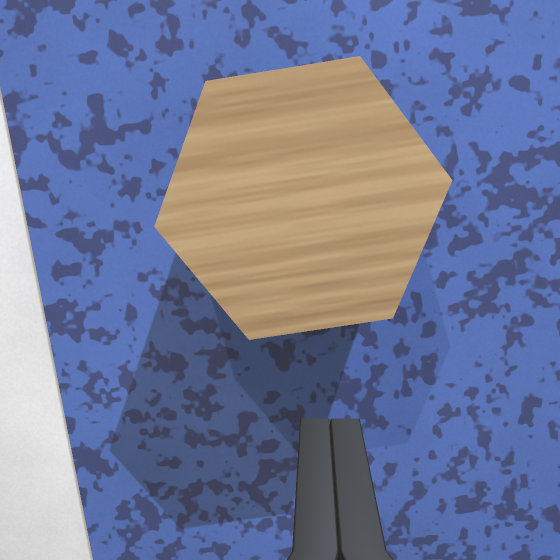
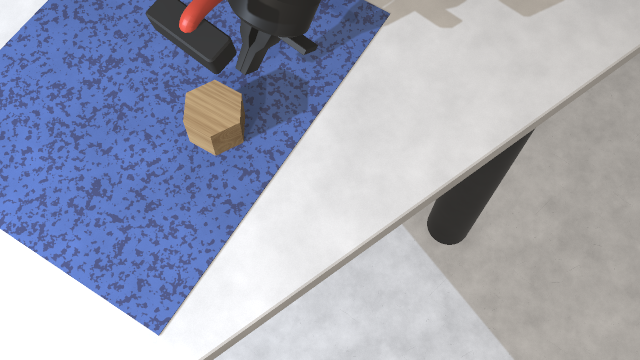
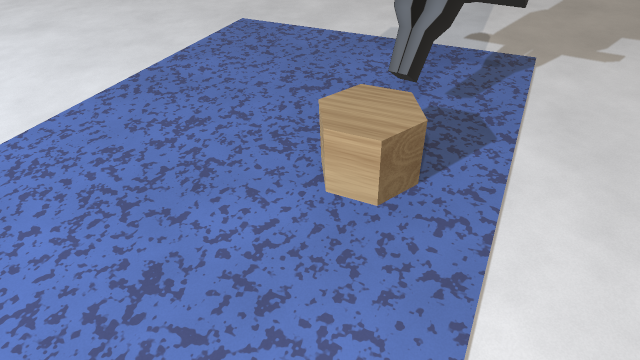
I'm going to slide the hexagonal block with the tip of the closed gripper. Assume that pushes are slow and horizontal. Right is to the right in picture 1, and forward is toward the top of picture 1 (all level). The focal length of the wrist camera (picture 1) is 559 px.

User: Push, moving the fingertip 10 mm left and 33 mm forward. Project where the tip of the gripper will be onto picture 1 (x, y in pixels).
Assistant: (278, 290)

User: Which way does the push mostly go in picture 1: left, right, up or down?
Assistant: up

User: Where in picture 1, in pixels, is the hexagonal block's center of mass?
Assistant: (298, 201)

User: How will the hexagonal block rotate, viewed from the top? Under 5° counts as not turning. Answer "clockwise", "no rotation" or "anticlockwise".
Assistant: clockwise

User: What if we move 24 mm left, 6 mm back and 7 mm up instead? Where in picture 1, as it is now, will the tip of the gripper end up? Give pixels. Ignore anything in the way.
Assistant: (209, 486)

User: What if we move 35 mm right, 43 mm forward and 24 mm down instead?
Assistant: (463, 235)

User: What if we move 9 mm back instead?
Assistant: (326, 481)
